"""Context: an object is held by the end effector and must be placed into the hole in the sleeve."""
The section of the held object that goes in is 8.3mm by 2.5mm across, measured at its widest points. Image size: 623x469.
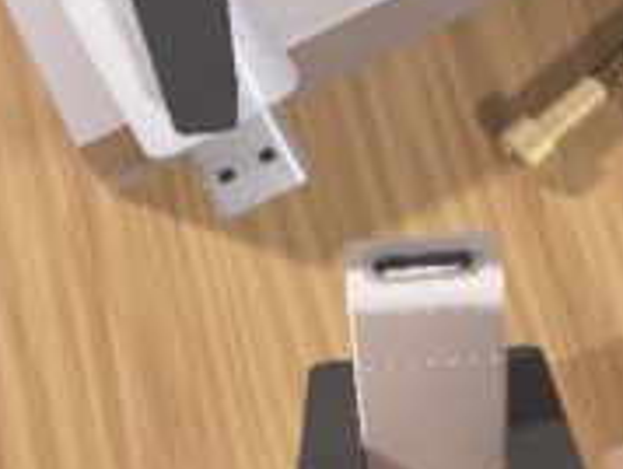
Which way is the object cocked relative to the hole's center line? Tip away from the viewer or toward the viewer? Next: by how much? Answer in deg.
Toward, 25°

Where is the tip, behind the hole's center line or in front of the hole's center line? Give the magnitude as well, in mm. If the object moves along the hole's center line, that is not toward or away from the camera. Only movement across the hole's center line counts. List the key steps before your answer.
Tip at (269,197), hole at (423,263)
Gap along the axis ≈ 9.0 mm
Pushed straight in, it lands at (280,280)
Its miss has a component of 2.9 px toward the viewer
Scale that way ≈ 8.08 px/mm
Offset = 2.9 / 8.08 = 0.4 mm
Final answer: In front, 0.4 mm

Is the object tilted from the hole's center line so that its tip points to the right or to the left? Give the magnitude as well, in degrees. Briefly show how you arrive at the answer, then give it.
Tip at (269,197)
10 mm back along its center line: (207,88)
If it were straight, that would be at (255,94)
The difference has a component of 50.2 px to the left
At about 13.07 px/mm, that's 50.2 / 13.07 = 3.8 mm
Its back end leans asin(3.8 / 10) = 22° that way, so its tip points to the right
Final answer: Right, 22°

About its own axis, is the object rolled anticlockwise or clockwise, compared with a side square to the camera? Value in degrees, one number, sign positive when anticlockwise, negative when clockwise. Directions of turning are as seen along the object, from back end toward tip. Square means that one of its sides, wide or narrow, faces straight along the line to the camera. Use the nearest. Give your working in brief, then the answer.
Across its tip, its midline runs from (224,219) to (314,174)
Square to the camera, that would run from (223,222) to (314,171)
So it's rolled about 14° clockwise
Final answer: -14

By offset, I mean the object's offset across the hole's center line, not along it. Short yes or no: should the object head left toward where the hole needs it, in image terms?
No

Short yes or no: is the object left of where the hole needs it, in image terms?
Yes
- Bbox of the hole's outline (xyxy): [372, 249, 473, 277]
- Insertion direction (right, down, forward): [0.05, 0.82, 0.57]
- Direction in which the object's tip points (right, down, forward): [0.46, 0.87, 0.18]
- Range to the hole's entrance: 12.0 cm
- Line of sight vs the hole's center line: 48°
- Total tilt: 33°
